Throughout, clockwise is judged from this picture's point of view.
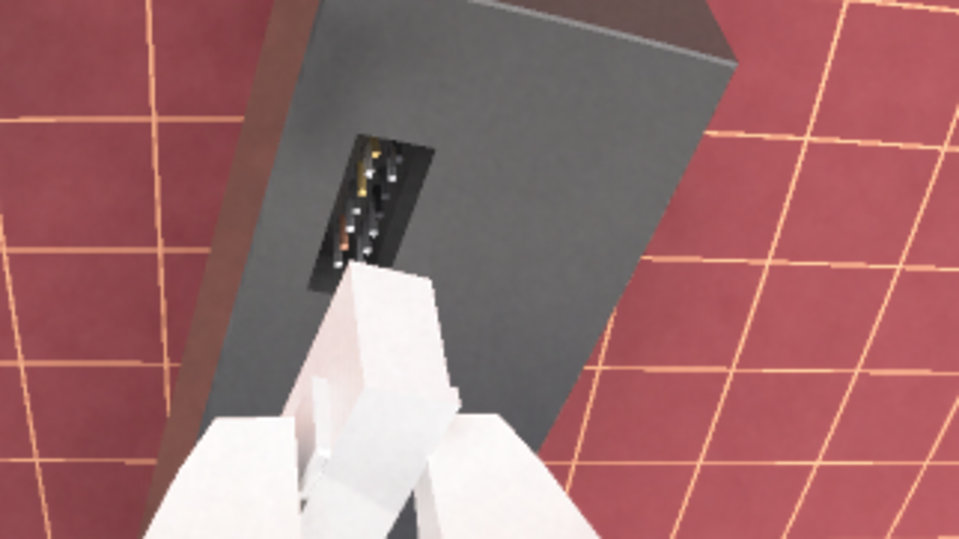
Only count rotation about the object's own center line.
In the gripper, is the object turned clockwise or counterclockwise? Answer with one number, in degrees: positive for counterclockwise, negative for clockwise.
-17
